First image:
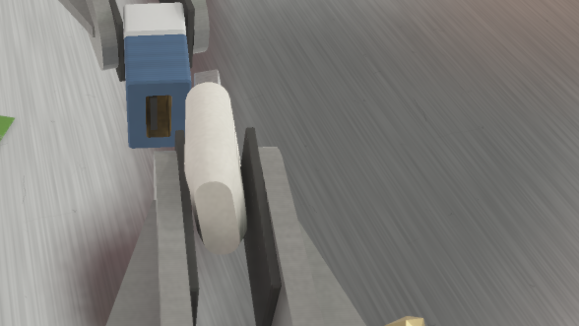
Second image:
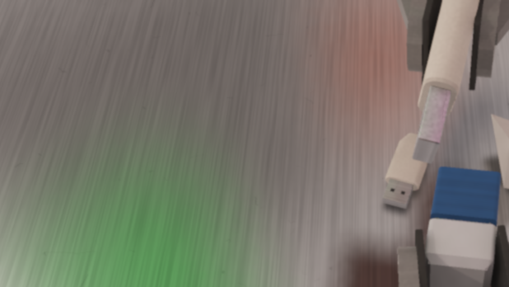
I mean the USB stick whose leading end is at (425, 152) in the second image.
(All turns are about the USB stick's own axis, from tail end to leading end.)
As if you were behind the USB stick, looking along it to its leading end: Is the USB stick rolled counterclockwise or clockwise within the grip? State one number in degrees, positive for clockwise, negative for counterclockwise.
-10
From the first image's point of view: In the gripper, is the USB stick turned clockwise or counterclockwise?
counterclockwise
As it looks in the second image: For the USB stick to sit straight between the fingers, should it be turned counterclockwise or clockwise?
counterclockwise
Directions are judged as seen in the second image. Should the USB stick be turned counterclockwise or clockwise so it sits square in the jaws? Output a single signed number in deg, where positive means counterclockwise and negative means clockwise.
10
